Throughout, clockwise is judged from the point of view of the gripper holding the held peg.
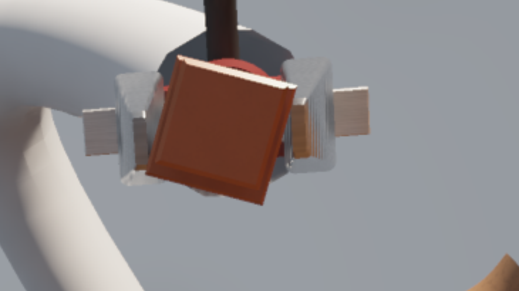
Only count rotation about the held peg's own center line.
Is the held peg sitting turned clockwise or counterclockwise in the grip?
Counterclockwise
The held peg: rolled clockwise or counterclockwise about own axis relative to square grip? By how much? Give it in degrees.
Counterclockwise, 19.0°
